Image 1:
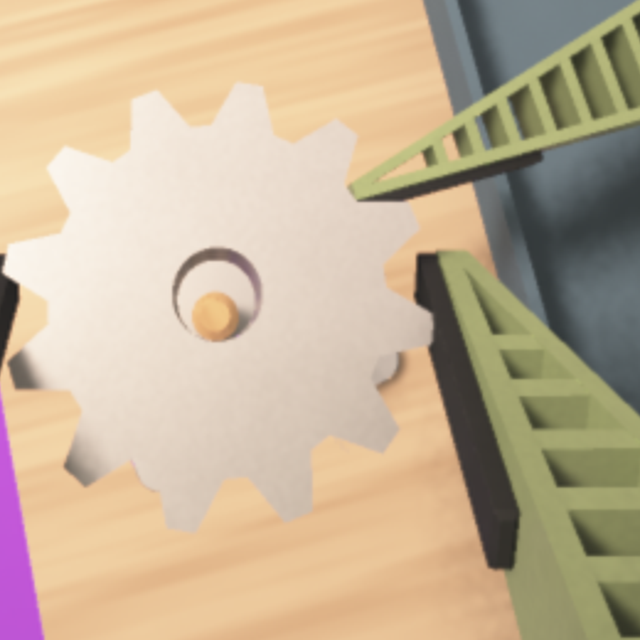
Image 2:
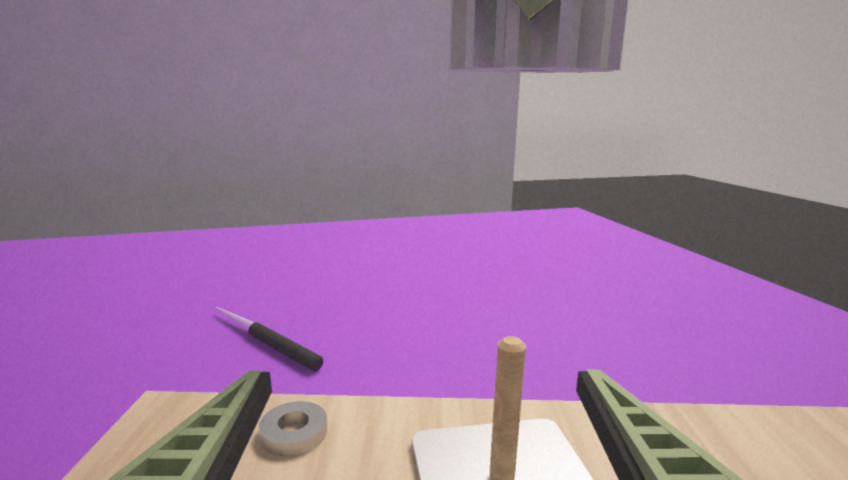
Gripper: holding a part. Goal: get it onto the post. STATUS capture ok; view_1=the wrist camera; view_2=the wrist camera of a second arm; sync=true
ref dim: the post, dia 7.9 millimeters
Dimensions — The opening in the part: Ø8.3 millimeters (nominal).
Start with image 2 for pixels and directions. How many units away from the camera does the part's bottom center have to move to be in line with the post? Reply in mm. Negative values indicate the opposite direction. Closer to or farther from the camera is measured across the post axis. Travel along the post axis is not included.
0
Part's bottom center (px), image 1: [216, 300]
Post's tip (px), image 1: [215, 316]
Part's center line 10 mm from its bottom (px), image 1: [216, 297]
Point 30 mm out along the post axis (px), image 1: [215, 310]
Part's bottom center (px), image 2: [531, 70]
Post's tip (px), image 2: [512, 340]
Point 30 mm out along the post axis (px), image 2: [519, 237]
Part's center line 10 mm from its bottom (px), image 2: [534, 24]
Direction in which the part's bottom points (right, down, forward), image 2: [-0.01, 0.96, 0.29]
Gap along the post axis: 71 mm
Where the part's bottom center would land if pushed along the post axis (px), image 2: [511, 340]
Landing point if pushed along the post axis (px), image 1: [215, 316]
